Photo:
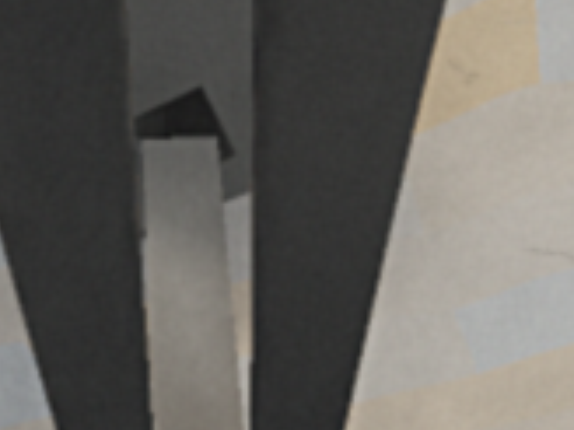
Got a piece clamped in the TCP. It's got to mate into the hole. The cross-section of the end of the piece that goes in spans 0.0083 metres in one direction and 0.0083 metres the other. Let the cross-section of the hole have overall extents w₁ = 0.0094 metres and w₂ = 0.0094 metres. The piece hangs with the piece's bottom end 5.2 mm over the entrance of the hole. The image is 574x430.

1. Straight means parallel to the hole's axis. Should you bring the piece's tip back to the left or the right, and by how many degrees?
The right, 2°

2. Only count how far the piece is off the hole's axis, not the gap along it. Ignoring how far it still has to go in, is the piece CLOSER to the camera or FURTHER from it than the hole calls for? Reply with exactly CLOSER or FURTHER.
FURTHER

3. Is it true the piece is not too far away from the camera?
No

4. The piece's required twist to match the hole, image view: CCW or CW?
CCW

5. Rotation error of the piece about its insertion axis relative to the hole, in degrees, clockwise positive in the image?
+25

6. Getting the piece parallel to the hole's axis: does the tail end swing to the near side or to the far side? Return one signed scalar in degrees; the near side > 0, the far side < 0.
-1

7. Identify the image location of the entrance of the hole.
(182, 138)

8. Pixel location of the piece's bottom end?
(180, 173)

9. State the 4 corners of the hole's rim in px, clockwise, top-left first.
(126, 120), (201, 85), (237, 155), (165, 187)

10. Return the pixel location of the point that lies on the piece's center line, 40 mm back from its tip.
(197, 419)

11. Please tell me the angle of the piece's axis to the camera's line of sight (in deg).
33°

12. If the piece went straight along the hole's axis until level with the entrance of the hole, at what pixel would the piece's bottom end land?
(180, 145)
